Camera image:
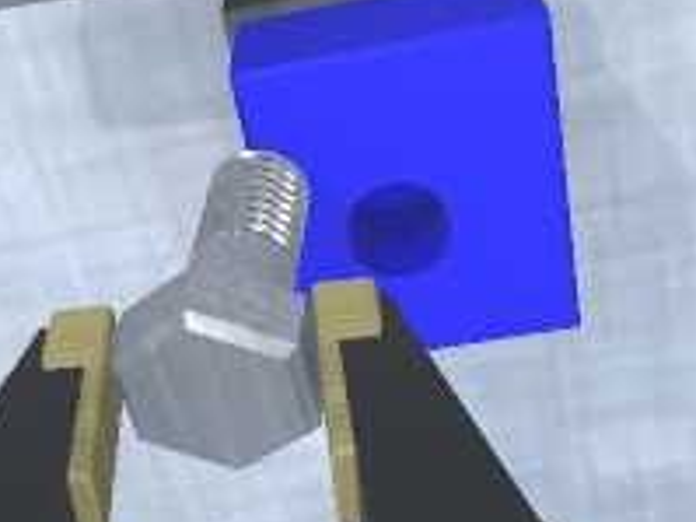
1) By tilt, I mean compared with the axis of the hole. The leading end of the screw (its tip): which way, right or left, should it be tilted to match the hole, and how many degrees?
Left, 6°
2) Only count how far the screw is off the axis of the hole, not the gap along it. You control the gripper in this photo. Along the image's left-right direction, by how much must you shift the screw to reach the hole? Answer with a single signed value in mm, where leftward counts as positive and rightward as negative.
-16 mm
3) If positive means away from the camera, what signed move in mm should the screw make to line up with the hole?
+8 mm
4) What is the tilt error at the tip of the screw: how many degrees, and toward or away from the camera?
10° toward the camera
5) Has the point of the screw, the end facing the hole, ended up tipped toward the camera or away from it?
Toward the camera
